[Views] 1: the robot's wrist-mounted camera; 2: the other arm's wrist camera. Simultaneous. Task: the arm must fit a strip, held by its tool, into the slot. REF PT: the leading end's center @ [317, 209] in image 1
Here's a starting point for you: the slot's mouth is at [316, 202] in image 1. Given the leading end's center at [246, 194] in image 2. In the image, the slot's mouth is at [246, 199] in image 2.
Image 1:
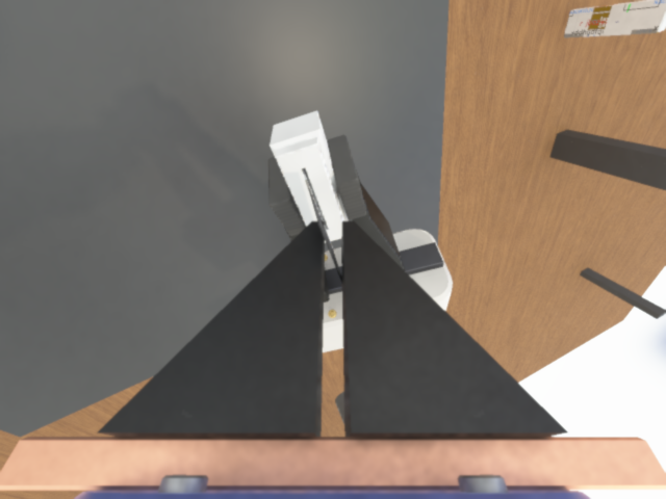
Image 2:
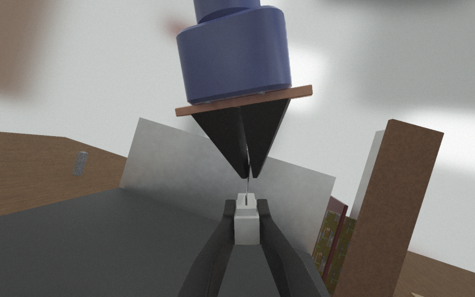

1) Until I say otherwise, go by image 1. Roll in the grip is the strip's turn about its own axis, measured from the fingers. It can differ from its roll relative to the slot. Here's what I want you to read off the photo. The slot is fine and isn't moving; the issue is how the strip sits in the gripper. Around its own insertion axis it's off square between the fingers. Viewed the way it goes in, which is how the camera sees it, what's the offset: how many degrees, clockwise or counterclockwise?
17.0 degrees counterclockwise
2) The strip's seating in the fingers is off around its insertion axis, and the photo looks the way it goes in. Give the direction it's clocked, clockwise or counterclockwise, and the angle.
counterclockwise, 17.0°
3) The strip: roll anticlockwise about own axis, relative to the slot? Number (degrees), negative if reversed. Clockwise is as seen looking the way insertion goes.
+0.2
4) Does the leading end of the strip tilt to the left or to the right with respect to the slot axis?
Left
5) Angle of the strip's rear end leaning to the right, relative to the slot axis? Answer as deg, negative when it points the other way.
+5.9
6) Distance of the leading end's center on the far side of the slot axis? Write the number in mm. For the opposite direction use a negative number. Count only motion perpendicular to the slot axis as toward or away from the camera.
0
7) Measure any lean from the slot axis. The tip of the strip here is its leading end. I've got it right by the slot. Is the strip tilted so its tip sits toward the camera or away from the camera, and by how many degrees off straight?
Tip away from the camera, 7.7°
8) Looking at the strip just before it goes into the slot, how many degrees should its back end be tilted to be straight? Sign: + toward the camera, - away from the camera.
-7.7°
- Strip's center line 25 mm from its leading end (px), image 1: [332, 255]
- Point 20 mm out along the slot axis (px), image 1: [319, 243]
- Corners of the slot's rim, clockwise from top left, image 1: [301, 169], [305, 168], [328, 229], [325, 230]
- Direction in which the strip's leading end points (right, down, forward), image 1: [-0.19, -0.57, 0.80]
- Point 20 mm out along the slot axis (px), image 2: [245, 171]
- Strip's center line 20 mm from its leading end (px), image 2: [249, 166]
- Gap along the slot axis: 4 mm
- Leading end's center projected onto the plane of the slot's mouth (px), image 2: [246, 199]
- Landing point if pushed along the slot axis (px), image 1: [317, 202]
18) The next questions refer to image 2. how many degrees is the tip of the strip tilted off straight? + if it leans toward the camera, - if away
+6.1°
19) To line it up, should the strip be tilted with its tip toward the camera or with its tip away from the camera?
Tilt it 6.1° with its tip away from the camera.
